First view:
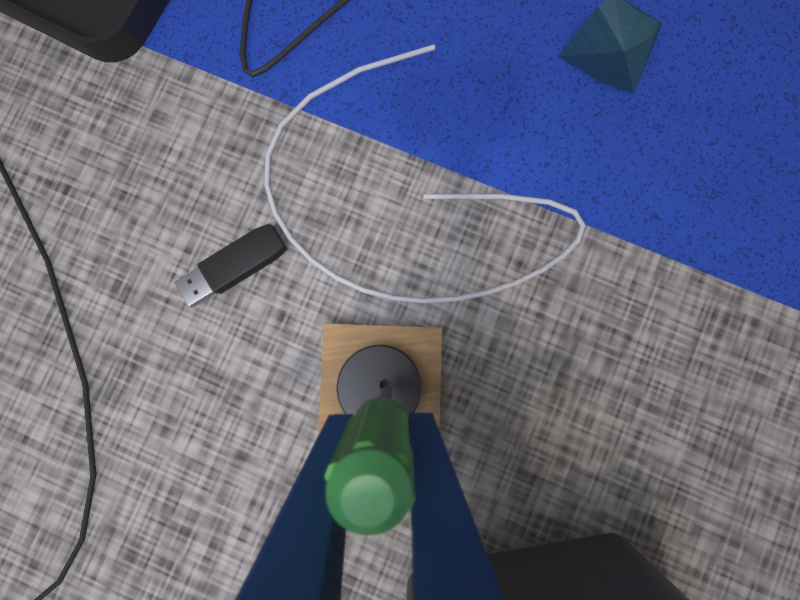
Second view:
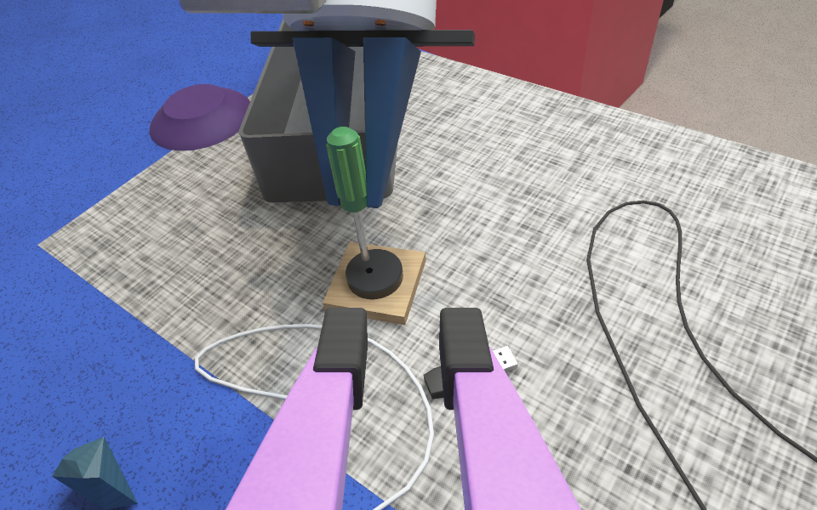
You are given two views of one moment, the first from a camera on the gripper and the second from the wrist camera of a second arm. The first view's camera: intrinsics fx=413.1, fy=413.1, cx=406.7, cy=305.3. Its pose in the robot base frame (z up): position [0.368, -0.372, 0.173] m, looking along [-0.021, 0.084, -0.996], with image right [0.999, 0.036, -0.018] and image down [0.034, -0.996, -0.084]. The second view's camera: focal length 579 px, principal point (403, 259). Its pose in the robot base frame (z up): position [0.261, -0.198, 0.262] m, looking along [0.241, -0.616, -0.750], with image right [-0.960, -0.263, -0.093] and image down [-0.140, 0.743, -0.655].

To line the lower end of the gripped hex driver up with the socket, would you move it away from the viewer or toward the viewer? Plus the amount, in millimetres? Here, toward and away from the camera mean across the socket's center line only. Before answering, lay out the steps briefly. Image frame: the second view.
Tip at (365, 259), socket at (369, 270)
Gap along the axis ≈ 7.8 mm
Pushed straight in, it lands at (367, 268)
Its miss has a component of 2.5 px away from the viewer
Scale that way ≈ 1.33 px/mm
Offset = 2.5 / 1.33 = 1.9 mm
=> 1.9 mm toward
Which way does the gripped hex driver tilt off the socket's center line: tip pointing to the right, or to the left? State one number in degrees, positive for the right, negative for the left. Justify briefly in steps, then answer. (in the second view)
Tip at (365, 259)
50 mm back along its center line: (351, 186)
If it were straight, that would be at (351, 192)
The difference has a component of 1.7 px to the right
At about 2.02 px/mm, that's 1.7 / 2.02 = 0.8 mm
Its rear end leans asin(0.8 / 50) = 1° that way, so its tip points to the left
=> -1
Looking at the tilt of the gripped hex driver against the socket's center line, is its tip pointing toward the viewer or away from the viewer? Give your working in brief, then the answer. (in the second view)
If it were straight, the gripped hex driver would be seen about 42° from end-on
It's seen about 48° from end-on
Its rear end leans 48 - 42 = 6° away from the viewer, so its tip points toward the viewer
=> Toward
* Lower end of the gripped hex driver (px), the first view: (387, 391)
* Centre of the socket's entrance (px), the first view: (385, 384)
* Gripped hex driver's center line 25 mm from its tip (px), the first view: (383, 409)
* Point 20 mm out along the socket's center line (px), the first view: (380, 391)
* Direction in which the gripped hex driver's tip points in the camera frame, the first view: [-0.01, -0.01, 1.00]
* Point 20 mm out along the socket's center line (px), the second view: (364, 246)
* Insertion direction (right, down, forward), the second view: [0.09, 0.65, 0.75]
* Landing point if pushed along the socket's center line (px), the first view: (388, 388)
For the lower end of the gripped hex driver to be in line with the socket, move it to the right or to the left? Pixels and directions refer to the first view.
Left
